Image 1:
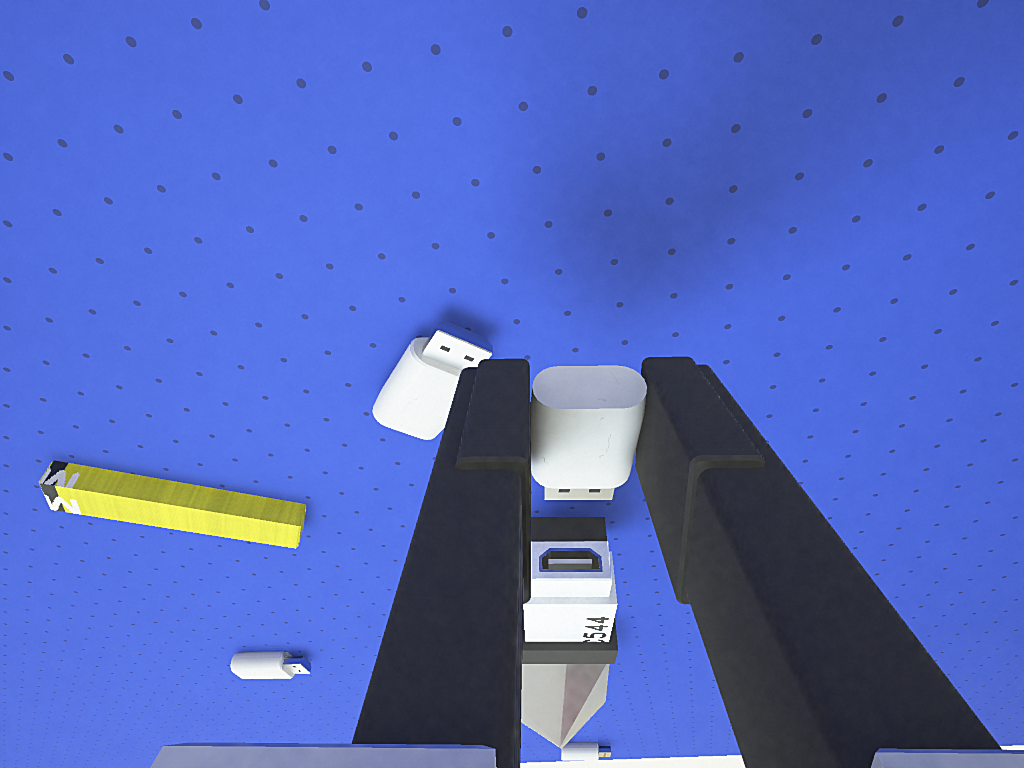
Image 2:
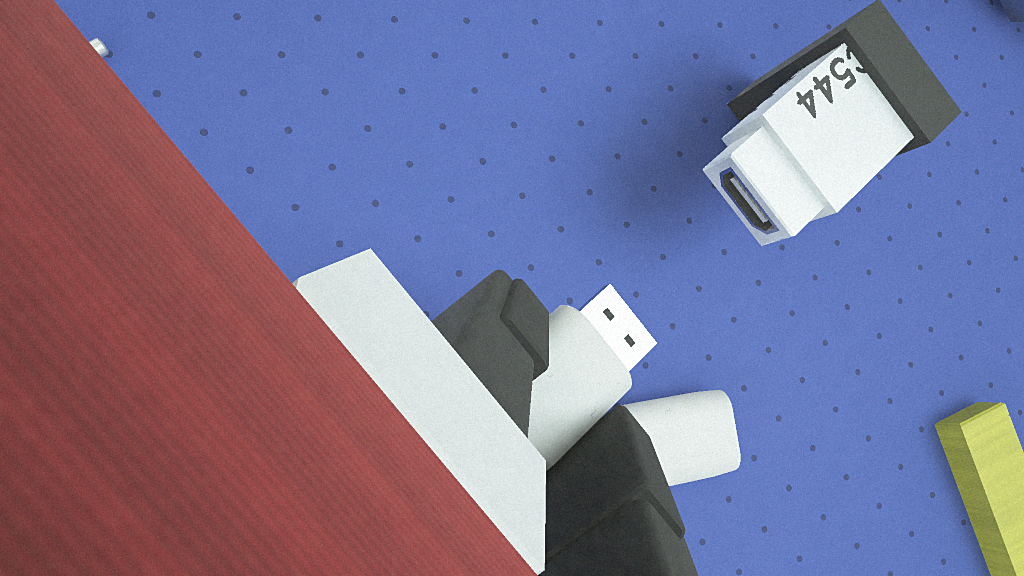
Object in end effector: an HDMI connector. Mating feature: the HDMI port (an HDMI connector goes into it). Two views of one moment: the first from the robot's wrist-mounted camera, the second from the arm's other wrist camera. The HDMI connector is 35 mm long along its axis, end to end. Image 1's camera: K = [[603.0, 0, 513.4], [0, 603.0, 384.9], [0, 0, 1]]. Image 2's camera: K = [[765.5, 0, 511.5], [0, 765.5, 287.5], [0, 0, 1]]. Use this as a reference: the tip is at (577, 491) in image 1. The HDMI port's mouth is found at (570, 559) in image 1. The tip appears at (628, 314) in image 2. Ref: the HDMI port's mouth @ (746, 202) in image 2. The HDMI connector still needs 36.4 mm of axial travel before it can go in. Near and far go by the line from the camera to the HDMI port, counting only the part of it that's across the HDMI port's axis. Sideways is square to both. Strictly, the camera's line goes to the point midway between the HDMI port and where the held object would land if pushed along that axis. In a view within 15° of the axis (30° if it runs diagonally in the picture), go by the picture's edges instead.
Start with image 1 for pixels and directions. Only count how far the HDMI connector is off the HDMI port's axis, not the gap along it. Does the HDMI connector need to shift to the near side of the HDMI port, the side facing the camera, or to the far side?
far
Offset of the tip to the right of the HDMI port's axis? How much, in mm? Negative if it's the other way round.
0
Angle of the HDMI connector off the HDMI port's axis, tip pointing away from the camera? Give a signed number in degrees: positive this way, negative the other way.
4
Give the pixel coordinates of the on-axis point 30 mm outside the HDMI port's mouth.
(575, 496)
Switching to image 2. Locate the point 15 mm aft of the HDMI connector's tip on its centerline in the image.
(573, 366)
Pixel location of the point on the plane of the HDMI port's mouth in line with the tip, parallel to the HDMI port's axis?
(753, 199)
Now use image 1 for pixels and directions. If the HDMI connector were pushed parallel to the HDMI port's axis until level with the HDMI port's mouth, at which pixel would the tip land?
(571, 569)
